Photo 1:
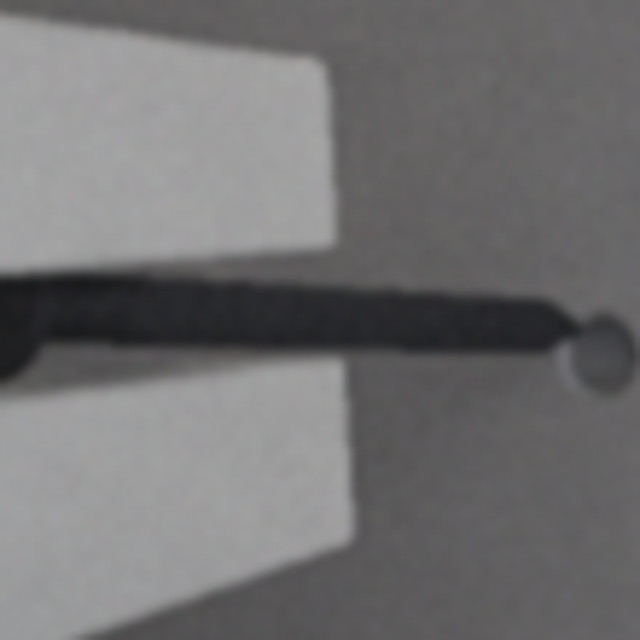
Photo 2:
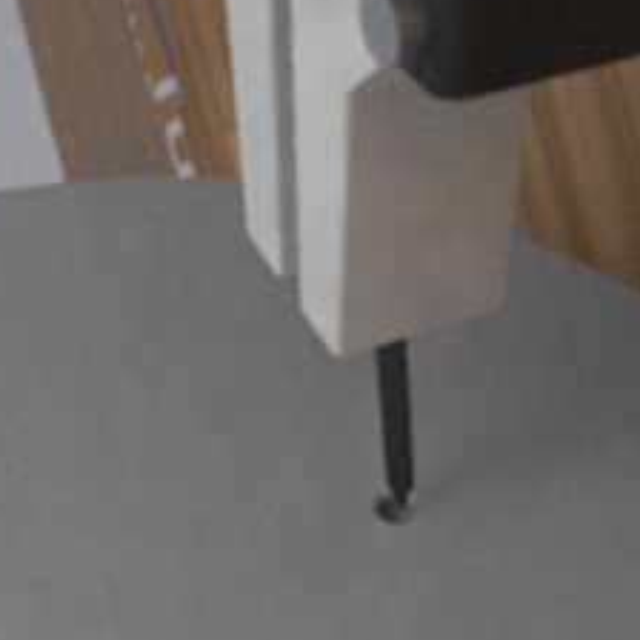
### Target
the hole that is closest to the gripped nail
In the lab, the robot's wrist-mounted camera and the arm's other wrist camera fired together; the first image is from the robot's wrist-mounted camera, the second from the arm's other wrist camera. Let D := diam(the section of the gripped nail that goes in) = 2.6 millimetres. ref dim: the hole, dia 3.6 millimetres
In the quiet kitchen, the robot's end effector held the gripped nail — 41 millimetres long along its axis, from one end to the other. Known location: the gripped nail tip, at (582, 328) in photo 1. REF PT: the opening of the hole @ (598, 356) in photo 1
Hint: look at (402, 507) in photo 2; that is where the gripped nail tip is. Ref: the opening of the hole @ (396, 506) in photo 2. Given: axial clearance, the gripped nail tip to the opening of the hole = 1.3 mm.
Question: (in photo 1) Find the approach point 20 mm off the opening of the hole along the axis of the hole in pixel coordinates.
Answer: (299, 403)
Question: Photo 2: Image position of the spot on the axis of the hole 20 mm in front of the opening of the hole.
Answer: (398, 337)
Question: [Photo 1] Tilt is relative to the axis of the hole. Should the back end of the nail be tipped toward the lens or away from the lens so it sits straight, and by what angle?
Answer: Away from the lens, 7°
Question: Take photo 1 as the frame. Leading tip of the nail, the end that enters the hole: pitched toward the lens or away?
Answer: Away
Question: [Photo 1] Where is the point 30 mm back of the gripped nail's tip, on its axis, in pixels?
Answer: (162, 312)
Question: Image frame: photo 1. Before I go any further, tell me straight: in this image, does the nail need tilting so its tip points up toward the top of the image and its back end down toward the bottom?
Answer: Yes
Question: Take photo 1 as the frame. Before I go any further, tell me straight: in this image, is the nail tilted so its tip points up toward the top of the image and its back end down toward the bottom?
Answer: No
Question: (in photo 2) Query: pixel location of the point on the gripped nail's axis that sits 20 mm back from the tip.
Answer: (391, 359)
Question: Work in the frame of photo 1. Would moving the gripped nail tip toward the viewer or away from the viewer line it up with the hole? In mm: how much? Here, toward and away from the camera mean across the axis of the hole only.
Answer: 0 mm
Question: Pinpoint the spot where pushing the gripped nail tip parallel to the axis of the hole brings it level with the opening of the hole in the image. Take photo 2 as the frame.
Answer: (402, 517)
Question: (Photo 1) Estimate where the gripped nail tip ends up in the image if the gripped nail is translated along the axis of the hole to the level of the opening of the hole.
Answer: (599, 326)
